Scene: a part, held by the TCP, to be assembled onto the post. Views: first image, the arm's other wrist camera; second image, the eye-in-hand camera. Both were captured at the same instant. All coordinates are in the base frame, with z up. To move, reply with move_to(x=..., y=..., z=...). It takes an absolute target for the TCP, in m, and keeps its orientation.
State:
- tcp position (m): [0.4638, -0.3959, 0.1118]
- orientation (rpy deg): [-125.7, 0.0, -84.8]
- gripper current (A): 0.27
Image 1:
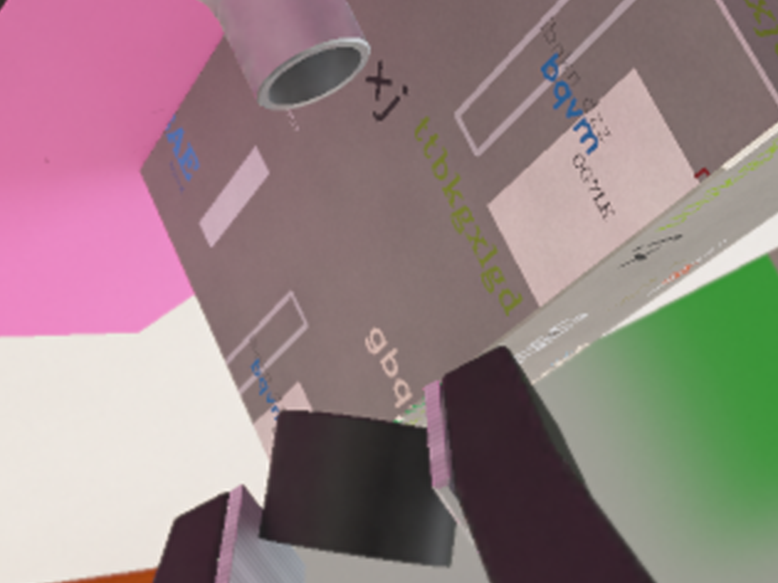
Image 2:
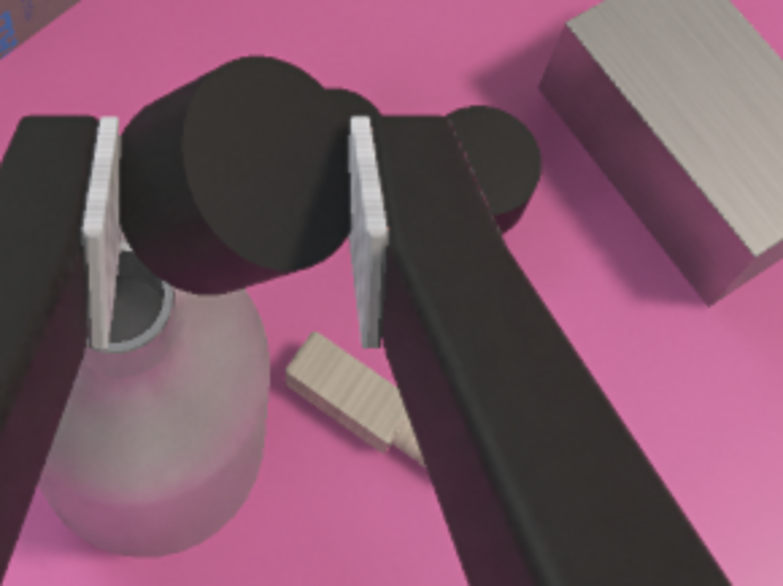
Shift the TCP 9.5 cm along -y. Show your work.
Now at [0.4638, -0.3959, 0.1118]
Move by [0.0000, -0.0950, 0.0000]
x: 0.4638 + 0.0000 = 0.4638
y: -0.3959 - 0.0950 = -0.4909
z: 0.1118 + 0.0000 = 0.1118
Final answer: move_to(x=0.4638, y=-0.4909, z=0.1118)
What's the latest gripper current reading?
0.27 A
